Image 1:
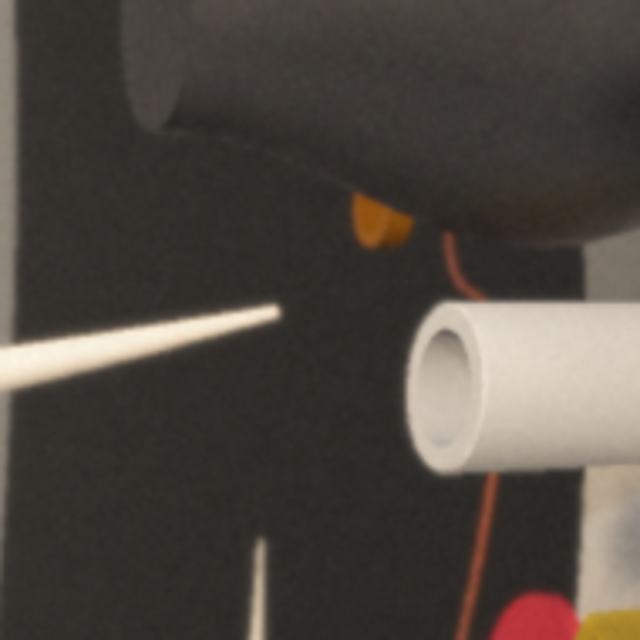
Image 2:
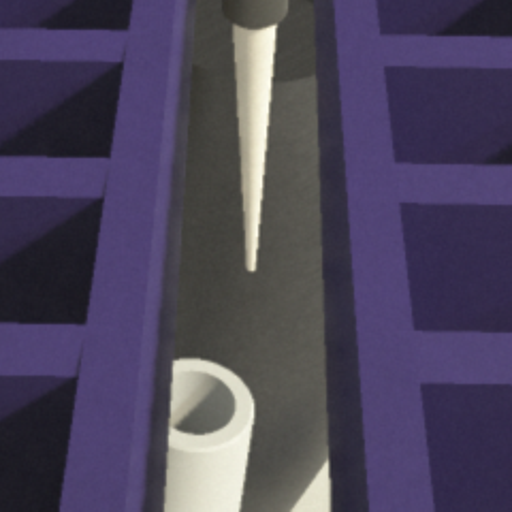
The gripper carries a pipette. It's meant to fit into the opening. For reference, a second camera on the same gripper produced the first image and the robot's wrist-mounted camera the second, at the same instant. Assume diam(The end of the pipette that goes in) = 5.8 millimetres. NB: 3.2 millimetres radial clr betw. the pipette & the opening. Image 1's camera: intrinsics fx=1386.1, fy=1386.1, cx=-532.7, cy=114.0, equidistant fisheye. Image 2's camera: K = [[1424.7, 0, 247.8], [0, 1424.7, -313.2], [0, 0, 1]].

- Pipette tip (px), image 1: [275, 312]
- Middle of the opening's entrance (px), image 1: [443, 387]
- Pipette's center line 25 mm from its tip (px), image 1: [52, 360]
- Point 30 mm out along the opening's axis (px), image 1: [186, 387]
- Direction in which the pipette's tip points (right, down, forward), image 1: [0.99, -0.15, -0.06]
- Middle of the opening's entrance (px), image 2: [194, 401]
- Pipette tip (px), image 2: [250, 268]
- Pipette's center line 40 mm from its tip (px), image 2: [253, 61]
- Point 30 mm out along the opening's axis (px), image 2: [218, 229]
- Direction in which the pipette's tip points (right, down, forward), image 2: [-0.01, 0.88, 0.48]
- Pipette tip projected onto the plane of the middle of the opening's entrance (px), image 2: [234, 380]
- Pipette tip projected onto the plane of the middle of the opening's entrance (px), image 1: [443, 314]
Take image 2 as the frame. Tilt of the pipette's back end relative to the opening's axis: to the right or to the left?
Left
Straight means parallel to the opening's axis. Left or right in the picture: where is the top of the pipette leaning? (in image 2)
Left
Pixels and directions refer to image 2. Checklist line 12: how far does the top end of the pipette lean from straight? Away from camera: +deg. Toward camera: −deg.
-12°
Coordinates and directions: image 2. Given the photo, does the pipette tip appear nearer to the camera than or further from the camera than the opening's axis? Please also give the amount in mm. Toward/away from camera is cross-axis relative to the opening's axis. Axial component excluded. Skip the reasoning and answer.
Further, 5.3 mm
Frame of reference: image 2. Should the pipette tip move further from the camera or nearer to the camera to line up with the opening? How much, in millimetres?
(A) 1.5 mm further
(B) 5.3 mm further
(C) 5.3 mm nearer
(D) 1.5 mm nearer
C
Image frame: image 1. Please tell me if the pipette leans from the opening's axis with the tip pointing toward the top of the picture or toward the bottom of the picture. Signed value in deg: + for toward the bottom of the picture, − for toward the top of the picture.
-12
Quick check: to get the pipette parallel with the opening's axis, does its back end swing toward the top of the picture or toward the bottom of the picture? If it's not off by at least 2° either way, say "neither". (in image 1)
Up
